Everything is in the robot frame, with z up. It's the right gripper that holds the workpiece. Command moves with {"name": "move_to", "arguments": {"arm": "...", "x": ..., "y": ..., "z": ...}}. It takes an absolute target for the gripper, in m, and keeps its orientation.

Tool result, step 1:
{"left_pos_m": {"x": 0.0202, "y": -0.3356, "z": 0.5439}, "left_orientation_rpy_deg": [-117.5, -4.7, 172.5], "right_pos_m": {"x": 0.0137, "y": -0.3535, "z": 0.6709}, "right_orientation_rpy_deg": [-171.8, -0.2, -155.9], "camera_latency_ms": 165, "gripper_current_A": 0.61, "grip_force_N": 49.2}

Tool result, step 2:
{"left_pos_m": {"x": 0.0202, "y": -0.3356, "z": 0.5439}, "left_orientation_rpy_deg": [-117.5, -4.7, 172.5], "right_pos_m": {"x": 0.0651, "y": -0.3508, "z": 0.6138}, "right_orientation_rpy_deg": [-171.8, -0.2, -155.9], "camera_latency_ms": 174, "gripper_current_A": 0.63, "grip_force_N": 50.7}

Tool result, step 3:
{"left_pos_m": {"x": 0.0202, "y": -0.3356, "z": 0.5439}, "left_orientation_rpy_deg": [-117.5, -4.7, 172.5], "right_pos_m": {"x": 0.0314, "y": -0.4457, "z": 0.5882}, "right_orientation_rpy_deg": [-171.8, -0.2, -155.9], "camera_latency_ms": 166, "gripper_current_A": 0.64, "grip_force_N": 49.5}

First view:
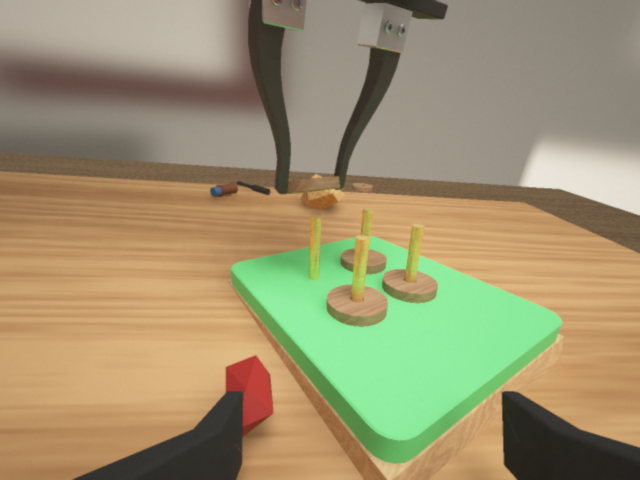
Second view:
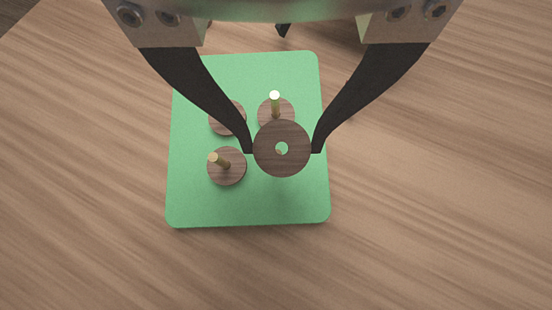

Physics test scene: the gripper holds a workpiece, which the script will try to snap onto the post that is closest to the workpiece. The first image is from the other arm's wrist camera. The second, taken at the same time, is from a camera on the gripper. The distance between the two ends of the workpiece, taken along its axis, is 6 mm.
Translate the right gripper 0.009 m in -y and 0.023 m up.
{"name": "move_to", "arguments": {"arm": "right", "x": 0.0314, "y": -0.4547, "z": 0.6112}}
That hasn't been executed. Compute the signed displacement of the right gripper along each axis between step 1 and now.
{"x": 0.0177, "y": -0.0922, "z": -0.0827}
